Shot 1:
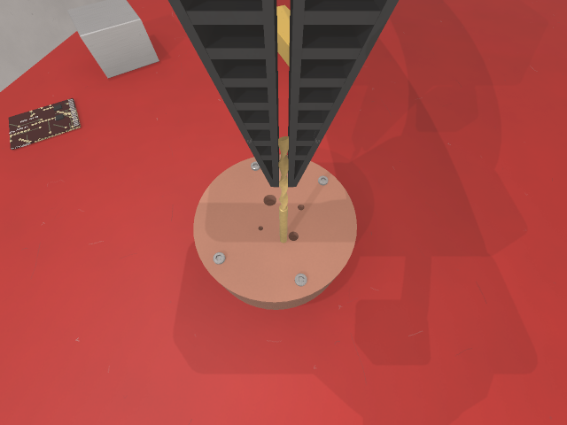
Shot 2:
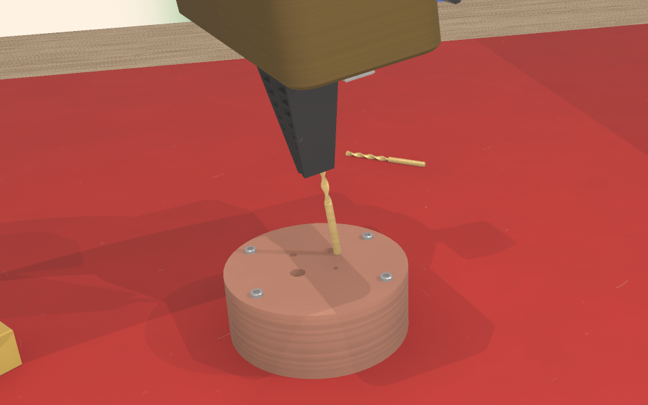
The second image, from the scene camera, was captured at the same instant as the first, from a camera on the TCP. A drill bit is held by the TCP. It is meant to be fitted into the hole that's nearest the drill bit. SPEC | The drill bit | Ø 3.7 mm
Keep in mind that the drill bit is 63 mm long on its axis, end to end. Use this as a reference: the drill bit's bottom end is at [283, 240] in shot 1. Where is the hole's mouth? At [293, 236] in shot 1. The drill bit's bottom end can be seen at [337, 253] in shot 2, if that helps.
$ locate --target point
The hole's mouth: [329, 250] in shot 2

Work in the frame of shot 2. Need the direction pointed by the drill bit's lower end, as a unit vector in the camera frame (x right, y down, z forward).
[0.17, 0.87, 0.47]

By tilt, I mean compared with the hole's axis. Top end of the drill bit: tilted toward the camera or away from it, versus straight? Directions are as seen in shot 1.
Away

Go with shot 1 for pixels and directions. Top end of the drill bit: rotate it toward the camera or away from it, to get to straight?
Toward

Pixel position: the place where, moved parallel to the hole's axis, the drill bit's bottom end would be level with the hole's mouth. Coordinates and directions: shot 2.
[337, 253]

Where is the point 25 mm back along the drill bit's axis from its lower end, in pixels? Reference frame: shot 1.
[283, 211]

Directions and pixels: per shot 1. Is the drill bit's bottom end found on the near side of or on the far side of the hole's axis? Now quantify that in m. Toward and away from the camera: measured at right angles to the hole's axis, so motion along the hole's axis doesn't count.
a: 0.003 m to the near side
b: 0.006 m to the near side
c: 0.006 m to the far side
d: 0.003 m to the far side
a

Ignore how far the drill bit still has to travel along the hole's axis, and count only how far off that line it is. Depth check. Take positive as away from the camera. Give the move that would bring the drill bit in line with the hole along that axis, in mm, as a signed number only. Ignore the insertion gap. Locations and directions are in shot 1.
+3

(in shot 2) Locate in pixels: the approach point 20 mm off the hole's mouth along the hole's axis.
[327, 213]

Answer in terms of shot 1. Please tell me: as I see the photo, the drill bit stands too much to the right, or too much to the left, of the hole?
Too much to the left

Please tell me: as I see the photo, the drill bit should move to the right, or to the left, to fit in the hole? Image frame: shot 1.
To the right

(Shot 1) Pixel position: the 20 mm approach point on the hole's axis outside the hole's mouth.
[295, 219]

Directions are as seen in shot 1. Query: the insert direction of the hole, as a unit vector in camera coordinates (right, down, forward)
[-0.01, 0.46, 0.89]

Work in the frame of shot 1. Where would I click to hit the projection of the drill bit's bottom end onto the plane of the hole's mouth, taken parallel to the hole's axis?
[283, 240]

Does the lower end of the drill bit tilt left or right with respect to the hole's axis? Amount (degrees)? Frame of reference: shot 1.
Right, 1 degree

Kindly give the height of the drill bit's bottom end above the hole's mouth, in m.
0.000 m

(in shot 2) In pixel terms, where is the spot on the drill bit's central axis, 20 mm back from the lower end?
[330, 217]

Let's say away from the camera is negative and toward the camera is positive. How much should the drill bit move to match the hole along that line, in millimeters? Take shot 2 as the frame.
-4 mm
